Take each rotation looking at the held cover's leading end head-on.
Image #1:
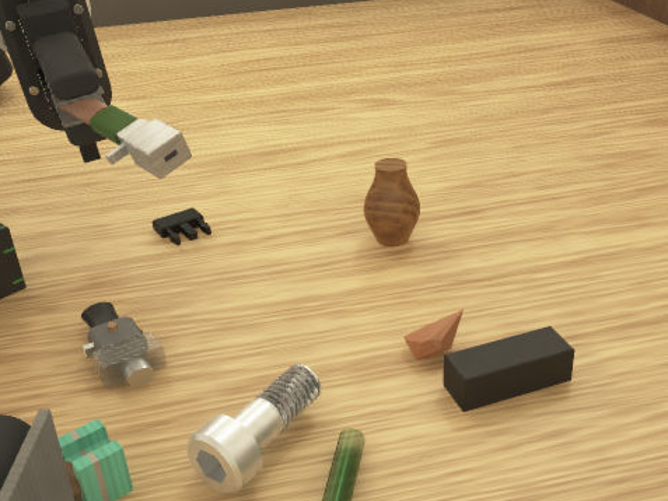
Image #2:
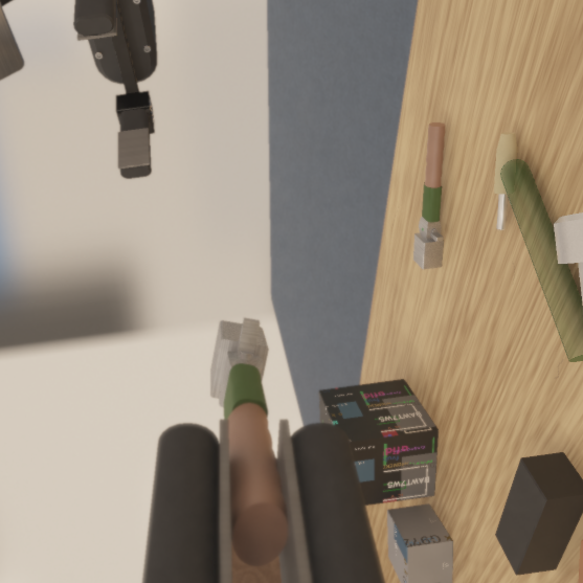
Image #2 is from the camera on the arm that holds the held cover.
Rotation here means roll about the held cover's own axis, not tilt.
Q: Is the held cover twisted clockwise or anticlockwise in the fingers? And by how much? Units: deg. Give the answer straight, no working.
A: Anticlockwise, 10°
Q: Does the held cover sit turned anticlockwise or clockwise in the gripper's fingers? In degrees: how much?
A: Anticlockwise, 10°
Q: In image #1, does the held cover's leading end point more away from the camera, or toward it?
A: Toward
